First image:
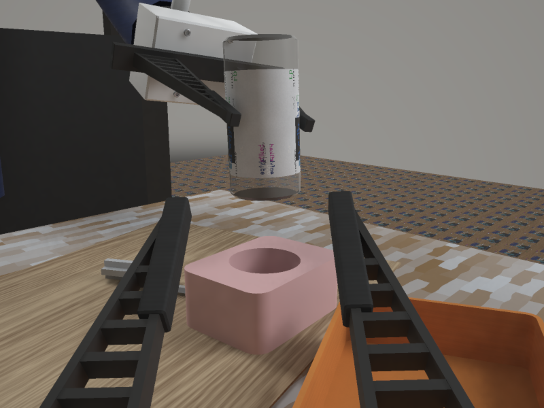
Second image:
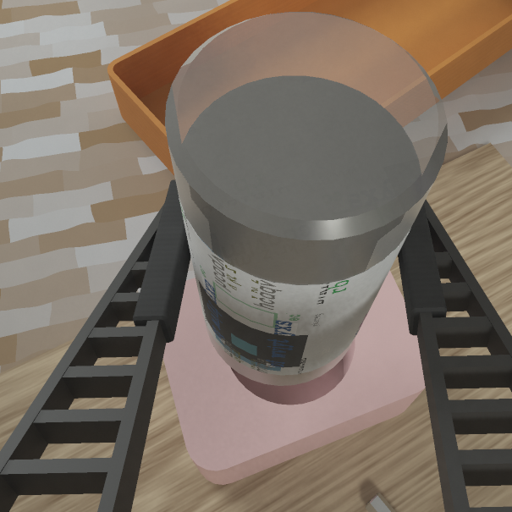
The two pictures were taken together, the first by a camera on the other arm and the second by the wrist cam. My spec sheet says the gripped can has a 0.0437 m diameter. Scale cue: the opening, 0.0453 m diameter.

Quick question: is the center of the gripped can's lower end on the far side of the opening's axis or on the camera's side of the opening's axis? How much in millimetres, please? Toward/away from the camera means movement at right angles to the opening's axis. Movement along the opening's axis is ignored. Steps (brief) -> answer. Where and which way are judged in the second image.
The second image: bottom at (282, 308), opening at (290, 337)
The first image: bottom at (265, 193), opening at (264, 259)
Let g be the gap along the axis, d the offset away from the second image's camera, and s the offset to the right in the second image
s ≈ -3.4 mm
In the second image it looks 7.7 mm out along the axis: 0.32 g + 0.95 d + 0.02 s = 7.7
In the first image it looks 40.9 mm out along the axis: 0.94 g - 0.32 d - 0.15 s = 40.9
Solving: g = 41.0 mm, d = -5.6 mm
So: 5.6 mm to the camera's side
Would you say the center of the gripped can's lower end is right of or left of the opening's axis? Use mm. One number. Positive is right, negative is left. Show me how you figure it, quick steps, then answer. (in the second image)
Bottom at (282, 308), opening at (290, 337)
Gap along the axis ≈ 41.3 mm
Pushed straight in, it lands at (279, 352)
Its miss has a component of 9.7 px left
Scale that way ≈ 2.91 px/mm
Offset = 9.7 / 2.91 = 3.3 mm
So: -3.3
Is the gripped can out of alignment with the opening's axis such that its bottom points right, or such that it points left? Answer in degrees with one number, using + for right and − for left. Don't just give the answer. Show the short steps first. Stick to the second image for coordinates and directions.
Bottom at (282, 308)
50 mm back along its center line: (293, 229)
If it were straight, that would be at (288, 222)
The difference has a component of 5.1 px right
At about 4.7 px/mm, that's 5.1 / 4.7 = 1.1 mm
Its top leans asin(1.1 / 50) = 1° that way, so its bottom points left
So: -1
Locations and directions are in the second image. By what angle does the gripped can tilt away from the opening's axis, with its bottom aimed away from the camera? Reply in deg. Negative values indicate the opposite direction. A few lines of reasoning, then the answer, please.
If it were straight, the gripped can would be seen about 21° from end-on
It's seen about 19° from end-on
Its top leans 21 - 19 = 2° towards the camera, so its bottom points away from the camera
So: +2
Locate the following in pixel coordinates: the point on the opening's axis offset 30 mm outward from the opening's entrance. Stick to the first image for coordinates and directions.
(264, 213)
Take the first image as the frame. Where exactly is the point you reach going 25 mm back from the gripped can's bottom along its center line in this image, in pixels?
(264, 153)
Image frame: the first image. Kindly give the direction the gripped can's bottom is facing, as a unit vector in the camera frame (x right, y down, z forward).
[0.03, 0.97, 0.23]
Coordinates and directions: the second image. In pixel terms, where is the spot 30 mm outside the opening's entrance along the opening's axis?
(294, 305)
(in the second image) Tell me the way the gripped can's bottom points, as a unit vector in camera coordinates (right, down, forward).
[-0.08, 0.51, 0.86]
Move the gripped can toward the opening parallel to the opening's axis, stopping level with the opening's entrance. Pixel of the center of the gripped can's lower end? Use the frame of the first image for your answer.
(265, 256)
